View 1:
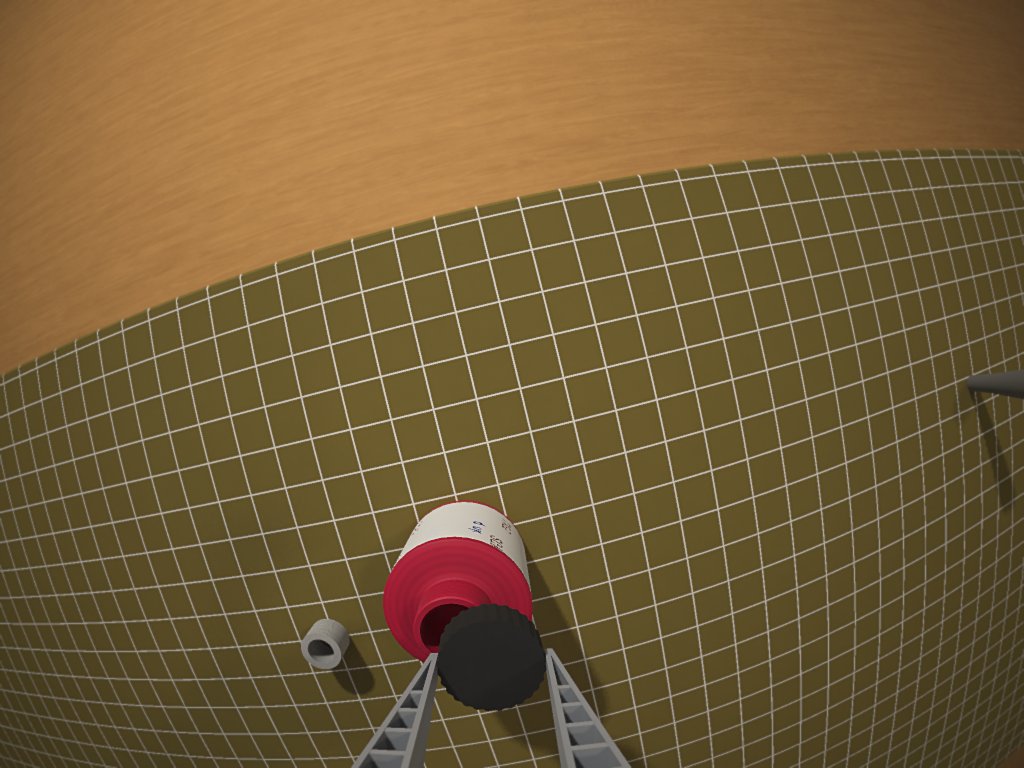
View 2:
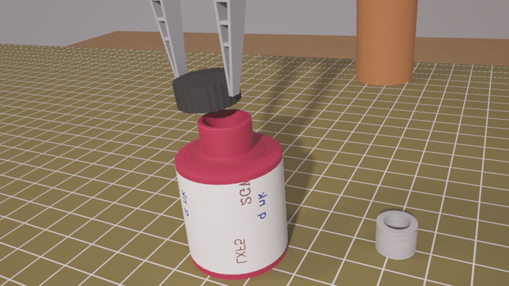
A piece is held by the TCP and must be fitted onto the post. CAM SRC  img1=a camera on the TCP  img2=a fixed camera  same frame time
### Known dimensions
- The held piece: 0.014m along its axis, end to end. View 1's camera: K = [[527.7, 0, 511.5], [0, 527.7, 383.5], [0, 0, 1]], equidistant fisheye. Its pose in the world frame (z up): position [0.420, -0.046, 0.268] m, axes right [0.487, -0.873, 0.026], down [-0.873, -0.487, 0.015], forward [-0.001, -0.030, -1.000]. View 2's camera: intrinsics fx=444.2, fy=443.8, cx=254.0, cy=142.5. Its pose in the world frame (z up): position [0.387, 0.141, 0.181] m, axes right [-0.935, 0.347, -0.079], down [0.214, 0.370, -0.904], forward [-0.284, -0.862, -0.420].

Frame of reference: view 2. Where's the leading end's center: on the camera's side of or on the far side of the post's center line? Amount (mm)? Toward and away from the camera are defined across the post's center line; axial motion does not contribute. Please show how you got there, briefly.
View 2: leading end at (209, 101), post at (224, 118)
View 1: leading end at (490, 648), post at (452, 632)
Let g be the gap along the axis, d the offset away from view 2's camera, and s the offset to the right in view 2
s ≈ -7.0 mm
In view 2 it looks 10.3 mm out along the axis: 0.93 g + 0.36 d + 0.01 s = 10.3
In view 1 it looks 14.0 mm across the axis (right is positive): 0.84 d - 0.54 s = 14.0
Solving: g = 6.4 mm, d = 12.2 mm
Answer: far side, 12.2 mm
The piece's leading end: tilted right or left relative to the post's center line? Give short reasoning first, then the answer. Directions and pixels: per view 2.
Leading end at (209, 101)
10 mm back along its center line: (206, 84)
If it were straight, that would be at (207, 84)
The difference has a component of 1.0 px left
At about 1.83 px/mm, that's 1.0 / 1.83 = 0.5 mm
Its back end leans asin(0.5 / 10) = 3° that way, so its leading end points right
Answer: right
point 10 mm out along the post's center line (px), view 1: (450, 645)
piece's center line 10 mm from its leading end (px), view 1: (491, 662)
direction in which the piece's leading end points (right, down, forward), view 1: [-0.07, 0.02, 1.00]
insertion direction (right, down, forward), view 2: [0.08, 0.90, 0.42]
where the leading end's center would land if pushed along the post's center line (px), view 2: (210, 112)
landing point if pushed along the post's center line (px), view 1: (490, 640)
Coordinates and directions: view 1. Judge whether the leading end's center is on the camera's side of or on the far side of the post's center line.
far side
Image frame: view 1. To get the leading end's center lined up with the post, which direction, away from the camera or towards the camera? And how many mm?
towards, 1.6 mm
